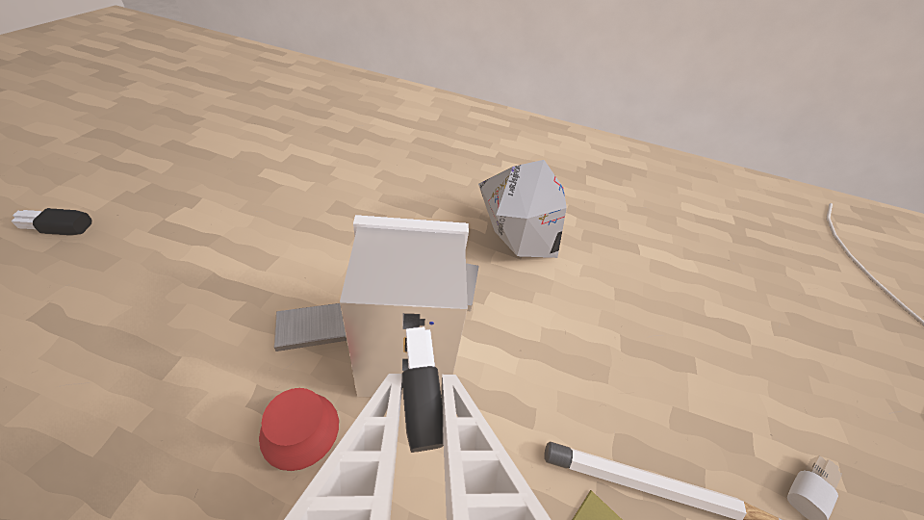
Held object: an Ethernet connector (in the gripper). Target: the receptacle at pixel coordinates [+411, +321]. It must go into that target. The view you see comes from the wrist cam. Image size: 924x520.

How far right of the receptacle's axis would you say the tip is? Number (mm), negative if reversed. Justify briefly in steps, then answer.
Tip at [415, 333], receptacle at [411, 321]
Gap along the axis ≈ 13.8 mm
Pushed straight in, it lands at [417, 303]
Its miss has a component of 4.5 px right
Scale that way ≈ 2.46 px/mm
Offset = 4.5 / 2.46 = 1.8 mm
=> 1.8

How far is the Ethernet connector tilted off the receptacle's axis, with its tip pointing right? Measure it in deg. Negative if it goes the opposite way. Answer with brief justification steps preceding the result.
Tip at [415, 333]
30 mm back along its center line: [424, 418]
If it were straight, that would be at [409, 413]
The difference has a component of 15.1 px right
At about 3.06 px/mm, that's 15.1 / 3.06 = 4.9 mm
Its back end leans asin(4.9 / 30) = 9° that way, so its tip points left
=> -9

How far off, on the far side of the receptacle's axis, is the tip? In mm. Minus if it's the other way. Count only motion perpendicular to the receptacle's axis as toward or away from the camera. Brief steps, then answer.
Tip at [415, 333], receptacle at [411, 321]
Gap along the axis ≈ 13.8 mm
Pushed straight in, it lands at [417, 303]
Its miss has a component of 18.8 px closer to the camera
Scale that way ≈ 1.42 px/mm
Offset = 18.8 / 1.42 = 13.2 mm
=> -13.2

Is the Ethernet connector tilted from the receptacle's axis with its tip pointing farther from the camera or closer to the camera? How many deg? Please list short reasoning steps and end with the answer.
If it were straight, the Ethernet connector would be seen about 58° from end-on
It's seen about 70° from end-on
Its back end leans 70 - 58 = 12° farther from the camera, so its tip points closer to the camera
=> Closer, 12 deg

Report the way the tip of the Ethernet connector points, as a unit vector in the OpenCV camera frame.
[-0.16, -0.86, 0.49]
